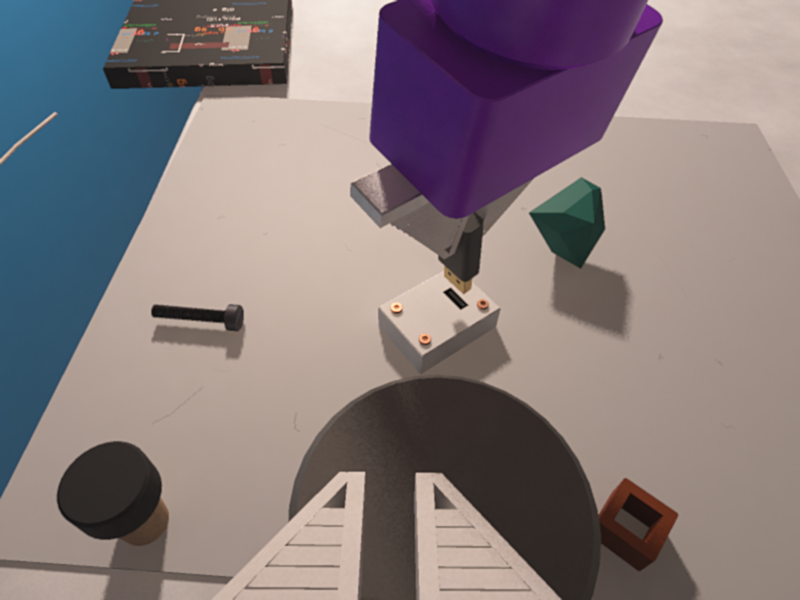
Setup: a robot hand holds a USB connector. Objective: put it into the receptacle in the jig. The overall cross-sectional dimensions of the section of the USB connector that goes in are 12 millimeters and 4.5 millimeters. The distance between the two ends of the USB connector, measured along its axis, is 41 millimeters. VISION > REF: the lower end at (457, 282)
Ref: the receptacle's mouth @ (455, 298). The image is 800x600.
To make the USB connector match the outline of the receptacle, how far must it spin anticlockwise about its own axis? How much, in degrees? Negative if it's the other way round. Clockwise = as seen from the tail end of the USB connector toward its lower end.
-2.5
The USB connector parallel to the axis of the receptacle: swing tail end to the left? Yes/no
No
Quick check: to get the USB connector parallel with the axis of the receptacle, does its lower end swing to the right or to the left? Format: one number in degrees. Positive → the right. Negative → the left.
-3.6
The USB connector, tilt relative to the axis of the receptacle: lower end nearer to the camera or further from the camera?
Further
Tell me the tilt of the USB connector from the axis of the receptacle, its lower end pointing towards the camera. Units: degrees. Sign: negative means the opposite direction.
-6.4
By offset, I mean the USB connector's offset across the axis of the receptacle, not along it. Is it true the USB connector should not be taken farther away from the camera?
No
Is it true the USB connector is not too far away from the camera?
Yes
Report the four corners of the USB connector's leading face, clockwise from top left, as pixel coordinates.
(443, 276), (452, 270), (471, 289), (463, 295)
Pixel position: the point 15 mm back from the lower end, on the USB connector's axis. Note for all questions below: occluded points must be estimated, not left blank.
(458, 260)
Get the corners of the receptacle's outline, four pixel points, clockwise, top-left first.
(442, 291), (450, 287), (469, 305), (460, 310)
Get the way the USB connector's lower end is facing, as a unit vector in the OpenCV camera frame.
[0.06, 0.54, 0.84]
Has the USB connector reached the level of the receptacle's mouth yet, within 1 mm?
No
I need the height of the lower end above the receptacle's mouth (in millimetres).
11
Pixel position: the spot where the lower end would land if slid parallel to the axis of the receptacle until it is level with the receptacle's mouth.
(455, 300)
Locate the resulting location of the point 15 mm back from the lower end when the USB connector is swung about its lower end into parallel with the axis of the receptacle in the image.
(461, 257)
